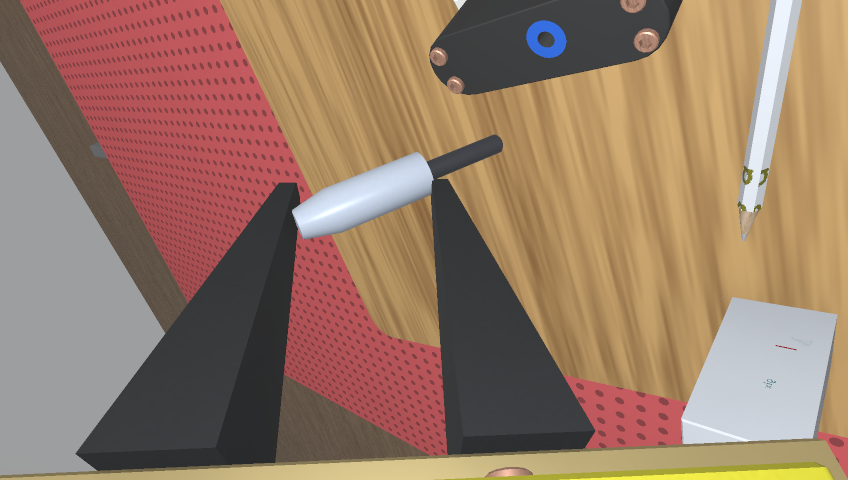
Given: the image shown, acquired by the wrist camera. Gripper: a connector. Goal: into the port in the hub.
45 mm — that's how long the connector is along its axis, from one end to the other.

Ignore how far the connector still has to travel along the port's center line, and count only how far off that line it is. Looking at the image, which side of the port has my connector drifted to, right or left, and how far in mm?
Right, 2.9 mm

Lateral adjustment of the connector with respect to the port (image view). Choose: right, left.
Left

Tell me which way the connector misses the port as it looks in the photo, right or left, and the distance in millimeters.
Right, 2.9 millimeters

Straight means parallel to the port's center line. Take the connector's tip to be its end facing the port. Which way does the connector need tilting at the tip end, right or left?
Left

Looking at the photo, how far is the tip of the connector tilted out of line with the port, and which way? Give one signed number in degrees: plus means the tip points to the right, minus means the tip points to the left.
33°

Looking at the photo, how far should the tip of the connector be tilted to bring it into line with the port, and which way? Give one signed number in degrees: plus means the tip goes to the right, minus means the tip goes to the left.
-33°
